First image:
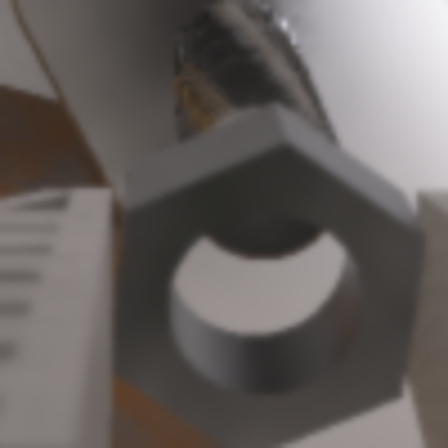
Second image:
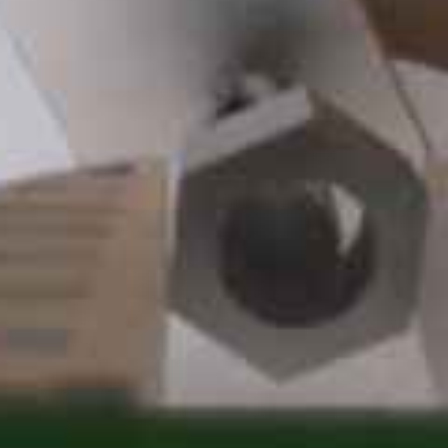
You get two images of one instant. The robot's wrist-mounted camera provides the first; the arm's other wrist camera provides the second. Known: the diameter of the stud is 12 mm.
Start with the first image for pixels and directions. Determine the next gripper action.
Shift the held hex nut 1.7 mm to the right and 3.9 mm nearer to the camera. Then push it straight on.
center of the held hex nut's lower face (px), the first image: (255, 252)
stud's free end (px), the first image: (265, 186)
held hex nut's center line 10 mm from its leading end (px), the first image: (266, 305)
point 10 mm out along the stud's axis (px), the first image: (276, 232)
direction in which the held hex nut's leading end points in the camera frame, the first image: [0.01, -0.30, 0.95]
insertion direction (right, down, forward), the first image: [0.01, -0.30, 0.95]
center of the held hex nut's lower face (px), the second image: (287, 209)
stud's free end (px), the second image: (276, 247)
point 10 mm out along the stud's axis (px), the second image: (284, 293)
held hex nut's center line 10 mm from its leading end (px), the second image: (296, 254)
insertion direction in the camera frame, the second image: [0.01, -0.30, 0.95]
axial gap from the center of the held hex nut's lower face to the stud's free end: 2.1 mm
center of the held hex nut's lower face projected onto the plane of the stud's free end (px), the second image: (286, 201)
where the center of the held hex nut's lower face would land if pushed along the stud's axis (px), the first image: (253, 242)
